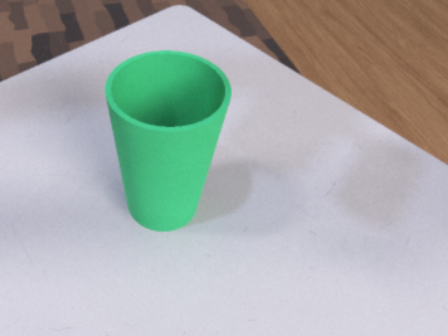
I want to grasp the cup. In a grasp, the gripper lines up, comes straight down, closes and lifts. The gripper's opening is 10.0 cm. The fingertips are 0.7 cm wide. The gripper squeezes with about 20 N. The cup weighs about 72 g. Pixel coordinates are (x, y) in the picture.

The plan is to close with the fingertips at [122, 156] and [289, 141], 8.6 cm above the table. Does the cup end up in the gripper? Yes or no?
No
